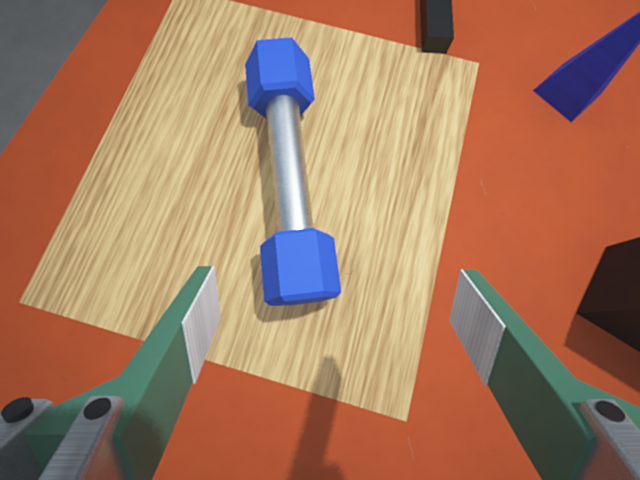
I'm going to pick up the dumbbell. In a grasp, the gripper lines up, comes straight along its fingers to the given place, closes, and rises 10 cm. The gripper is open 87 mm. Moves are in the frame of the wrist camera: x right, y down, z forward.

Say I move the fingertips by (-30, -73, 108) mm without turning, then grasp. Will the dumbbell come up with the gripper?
Yes
